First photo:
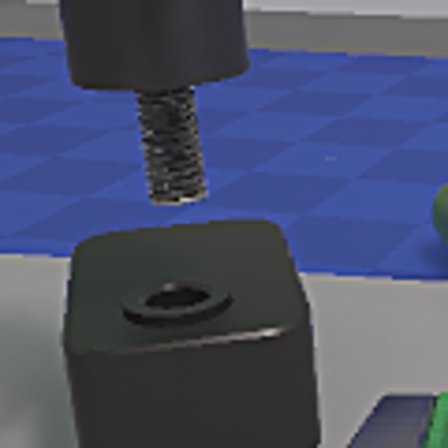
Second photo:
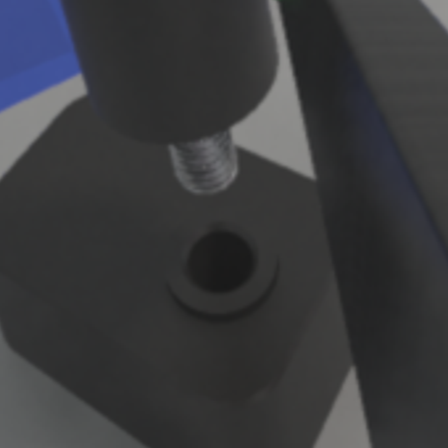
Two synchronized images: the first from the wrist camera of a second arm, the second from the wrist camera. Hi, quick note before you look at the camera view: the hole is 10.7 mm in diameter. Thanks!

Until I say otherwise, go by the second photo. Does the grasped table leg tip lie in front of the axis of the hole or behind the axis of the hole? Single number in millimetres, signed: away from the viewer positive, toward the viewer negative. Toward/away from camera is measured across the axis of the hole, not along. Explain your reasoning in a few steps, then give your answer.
The second photo: tip at [207, 168], hole at [219, 256]
The first photo: tip at [178, 198], hole at [176, 294]
Let g be the gap along the axis, d the offset away from the second photo's camera, and s the offset to the right in the second photo
s ≈ 0.9 mm
In the second photo it looks 12.0 mm out along the axis: 0.6 g + 0.8 d = 12.0
In the first photo it looks 16.4 mm out along the axis: 0.93 g + 0.24 d - 0.27 s = 16.4
Solving: g = 17.4 mm, d = 2.0 mm
Final answer: +2.0

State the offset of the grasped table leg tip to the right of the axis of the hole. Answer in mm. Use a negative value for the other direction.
+0.9

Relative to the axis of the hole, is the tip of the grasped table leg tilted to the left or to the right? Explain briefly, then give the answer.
Tip at [207, 168]
30 mm back along its center line: [170, 19]
If it were straight, that would be at [176, 18]
The difference has a component of 6.4 px to the left
At about 7.02 px/mm, that's 6.4 / 7.02 = 0.9 mm
Its rear end leans asin(0.9 / 30) = 2° that way, so its tip points to the right
Final answer: Right

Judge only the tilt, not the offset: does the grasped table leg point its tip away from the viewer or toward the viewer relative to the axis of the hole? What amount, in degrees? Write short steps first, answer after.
Tip at [207, 168]
30 mm back along its center line: [170, 19]
If it were straight, that would be at [176, 18]
The difference has a component of 0.7 px away from the viewer
At about 4.83 px/mm, that's 0.7 / 4.83 = 0.1 mm
Its rear end leans asin(0.1 / 30) = 0° that way
Final answer: 0°

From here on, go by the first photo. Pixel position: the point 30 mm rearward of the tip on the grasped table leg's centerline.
[154, 21]

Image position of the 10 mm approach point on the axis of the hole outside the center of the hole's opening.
[170, 240]

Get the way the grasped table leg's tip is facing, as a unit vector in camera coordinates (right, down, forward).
[0.03, 0.94, 0.33]

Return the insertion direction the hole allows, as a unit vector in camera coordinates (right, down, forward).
[0.01, 0.94, 0.34]

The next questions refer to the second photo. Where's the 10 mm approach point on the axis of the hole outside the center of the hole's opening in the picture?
[210, 213]

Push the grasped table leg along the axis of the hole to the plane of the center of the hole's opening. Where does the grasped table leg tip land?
[222, 244]

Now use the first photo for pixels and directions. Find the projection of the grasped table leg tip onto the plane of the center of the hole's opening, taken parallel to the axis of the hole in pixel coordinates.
[189, 291]
